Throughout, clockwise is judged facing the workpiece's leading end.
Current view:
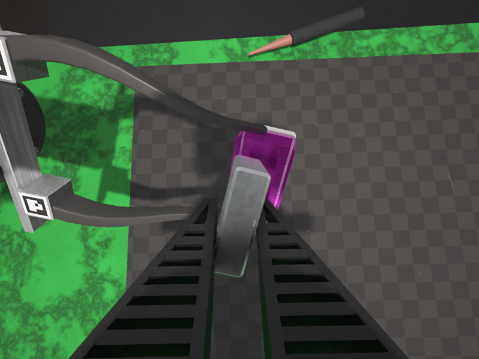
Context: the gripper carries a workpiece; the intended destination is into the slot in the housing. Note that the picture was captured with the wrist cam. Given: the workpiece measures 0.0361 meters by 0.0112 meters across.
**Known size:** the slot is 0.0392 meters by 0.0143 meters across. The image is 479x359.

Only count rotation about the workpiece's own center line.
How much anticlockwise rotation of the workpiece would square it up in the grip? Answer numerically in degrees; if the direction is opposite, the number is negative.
-15

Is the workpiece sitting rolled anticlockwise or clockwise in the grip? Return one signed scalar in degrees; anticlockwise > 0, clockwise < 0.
15
